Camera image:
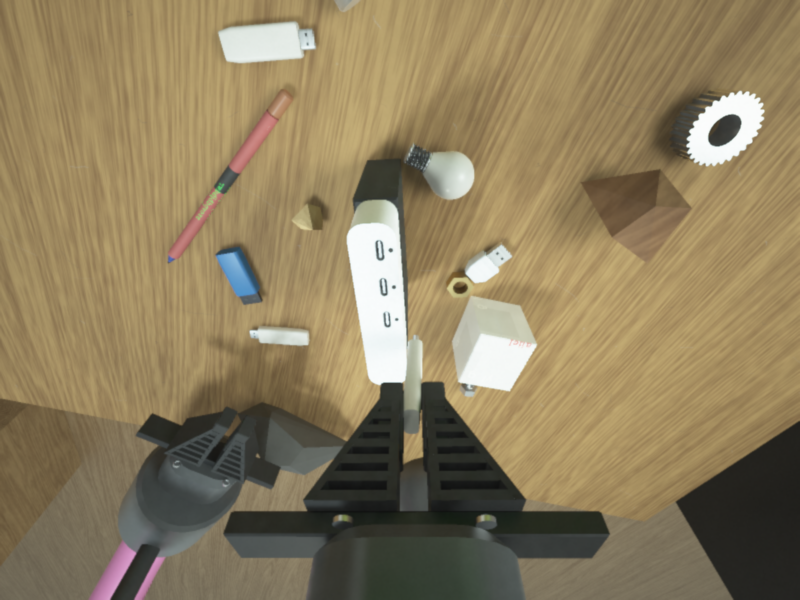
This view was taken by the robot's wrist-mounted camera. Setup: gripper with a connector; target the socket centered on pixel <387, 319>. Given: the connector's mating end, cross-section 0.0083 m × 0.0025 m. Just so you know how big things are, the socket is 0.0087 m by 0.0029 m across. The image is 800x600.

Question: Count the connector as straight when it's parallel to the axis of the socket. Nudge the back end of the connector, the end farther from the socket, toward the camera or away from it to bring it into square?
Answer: Away from it

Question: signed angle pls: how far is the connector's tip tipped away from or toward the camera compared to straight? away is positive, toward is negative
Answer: +3.5°

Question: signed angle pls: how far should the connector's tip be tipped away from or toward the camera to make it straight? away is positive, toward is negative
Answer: -3.5°

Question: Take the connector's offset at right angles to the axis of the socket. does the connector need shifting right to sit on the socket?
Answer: no

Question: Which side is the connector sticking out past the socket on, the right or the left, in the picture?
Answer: right

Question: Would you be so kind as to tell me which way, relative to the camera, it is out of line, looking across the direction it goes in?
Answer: Away from the camera

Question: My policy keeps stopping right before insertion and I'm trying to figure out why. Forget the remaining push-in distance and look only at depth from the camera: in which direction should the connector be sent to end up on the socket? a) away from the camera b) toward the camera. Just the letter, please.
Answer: b

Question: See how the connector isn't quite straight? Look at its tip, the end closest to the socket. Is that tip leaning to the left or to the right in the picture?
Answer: Right

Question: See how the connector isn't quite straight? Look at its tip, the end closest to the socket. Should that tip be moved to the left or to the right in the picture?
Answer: Left

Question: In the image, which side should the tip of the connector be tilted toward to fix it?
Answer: Left
